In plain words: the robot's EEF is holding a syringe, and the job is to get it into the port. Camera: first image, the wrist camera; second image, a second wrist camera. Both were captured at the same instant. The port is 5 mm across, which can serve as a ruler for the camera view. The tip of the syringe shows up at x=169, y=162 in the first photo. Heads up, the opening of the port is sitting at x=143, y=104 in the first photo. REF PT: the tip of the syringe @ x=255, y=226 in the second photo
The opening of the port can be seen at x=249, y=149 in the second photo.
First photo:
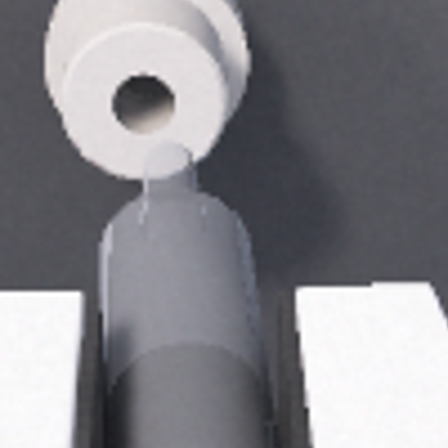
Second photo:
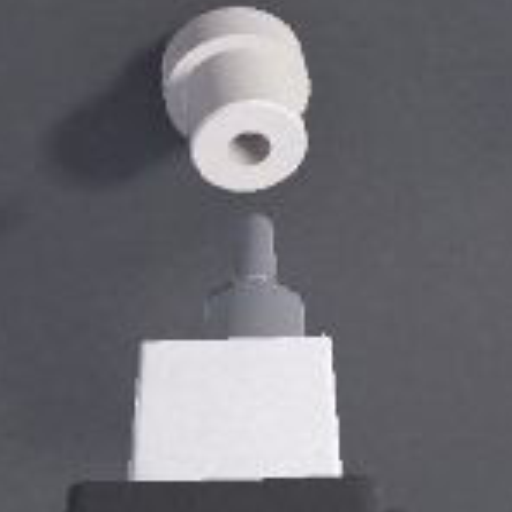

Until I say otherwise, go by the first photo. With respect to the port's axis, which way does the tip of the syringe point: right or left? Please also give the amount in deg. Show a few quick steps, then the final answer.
Tip at x=169, y=162
30 mm back along its center line: x=187, y=406
If it were straight, that would be at x=167, y=344
The difference has a component of 22.0 px right
At about 17.21 px/mm, that's 22.0 / 17.21 = 1.3 mm
Its back end leans asin(1.3 / 30) = 2° that way, so its tip points left
Answer: left, 2°
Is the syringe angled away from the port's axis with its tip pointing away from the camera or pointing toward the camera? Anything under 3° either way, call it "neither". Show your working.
If it were straight, the syringe would be seen about 21° from end-on
It's seen about 29° from end-on
Its back end leans 29 - 21 = 8° away from the camera, so its tip points toward the camera
Answer: toward
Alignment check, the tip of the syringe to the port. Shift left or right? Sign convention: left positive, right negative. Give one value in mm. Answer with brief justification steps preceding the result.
Tip at x=169, y=162, port at x=143, y=104
Gap along the axis ≈ 10.8 mm
Pushed straight in, it lands at x=169, y=113
Its miss has a component of 26.0 px right
Scale that way ≈ 12.68 px/mm
Offset = 26.0 / 12.68 = 2.1 mm
Answer: 2.1
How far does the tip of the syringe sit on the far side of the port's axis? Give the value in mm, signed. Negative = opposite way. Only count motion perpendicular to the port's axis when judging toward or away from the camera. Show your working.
The first photo: tip at x=169, y=162, port at x=143, y=104
The second photo: tip at x=255, y=226, port at x=249, y=149
Let g be the gap along the axis, d the offset away from the first photo's camera, and s the offset to the right in the first photo
s ≈ 2.0 mm
In the first photo it looks 4.2 mm out along the axis: 0.33 g + 0.94 d - 0.02 s = 4.2
In the second photo it looks 8.3 mm out along the axis: 0.64 g - 0.12 d + 0.76 s = 8.3
Solving: g = 10.7 mm, d = 0.7 mm
Answer: 0.7
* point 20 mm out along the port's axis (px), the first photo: x=138, y=199
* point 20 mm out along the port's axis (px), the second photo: x=274, y=270
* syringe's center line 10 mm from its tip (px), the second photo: x=254, y=293
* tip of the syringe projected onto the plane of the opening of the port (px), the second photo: x=243, y=163
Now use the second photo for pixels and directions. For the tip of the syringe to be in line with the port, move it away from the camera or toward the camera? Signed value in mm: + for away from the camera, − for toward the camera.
-1.9
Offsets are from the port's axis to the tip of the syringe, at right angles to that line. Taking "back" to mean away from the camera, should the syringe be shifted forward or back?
forward
